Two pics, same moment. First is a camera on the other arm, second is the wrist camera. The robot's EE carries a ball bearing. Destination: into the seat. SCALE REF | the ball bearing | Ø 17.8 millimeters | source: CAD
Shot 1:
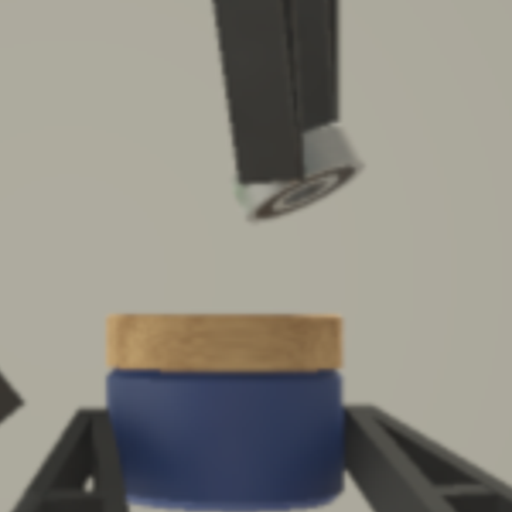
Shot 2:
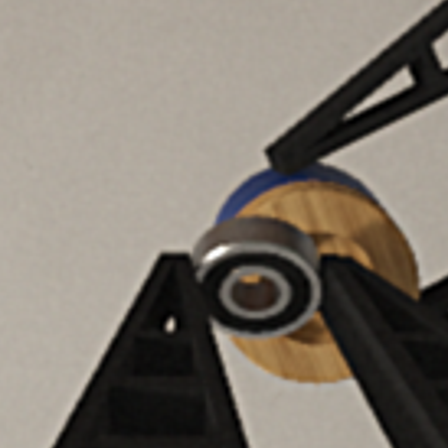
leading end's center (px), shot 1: [305, 193]
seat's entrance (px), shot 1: [222, 315]
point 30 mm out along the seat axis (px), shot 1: [222, 91]
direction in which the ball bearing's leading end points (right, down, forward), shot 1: [0.38, 0.89, -0.24]
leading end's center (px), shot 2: [254, 264]
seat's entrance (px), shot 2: [317, 289]
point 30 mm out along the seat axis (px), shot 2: [346, 359]
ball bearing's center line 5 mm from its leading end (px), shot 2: [255, 289]
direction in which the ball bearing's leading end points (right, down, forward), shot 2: [0.08, -0.58, 0.81]
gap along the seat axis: 17 mm
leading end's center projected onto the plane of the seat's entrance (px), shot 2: [246, 233]
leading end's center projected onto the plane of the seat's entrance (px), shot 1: [306, 315]
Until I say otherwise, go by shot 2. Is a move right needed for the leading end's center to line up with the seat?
yes
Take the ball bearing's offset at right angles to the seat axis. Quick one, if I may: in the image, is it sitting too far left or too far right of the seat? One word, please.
left
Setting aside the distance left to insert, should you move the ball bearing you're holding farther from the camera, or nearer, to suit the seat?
Farther
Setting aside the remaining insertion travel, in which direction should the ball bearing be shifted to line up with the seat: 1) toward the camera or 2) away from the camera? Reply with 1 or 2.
2
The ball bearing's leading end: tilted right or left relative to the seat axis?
right
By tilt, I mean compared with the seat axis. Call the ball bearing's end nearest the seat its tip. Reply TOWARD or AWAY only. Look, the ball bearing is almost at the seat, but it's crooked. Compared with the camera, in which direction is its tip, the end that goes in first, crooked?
TOWARD
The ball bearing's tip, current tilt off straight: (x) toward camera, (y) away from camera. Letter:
x
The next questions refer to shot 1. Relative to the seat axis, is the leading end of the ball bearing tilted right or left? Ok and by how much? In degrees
24 deg right
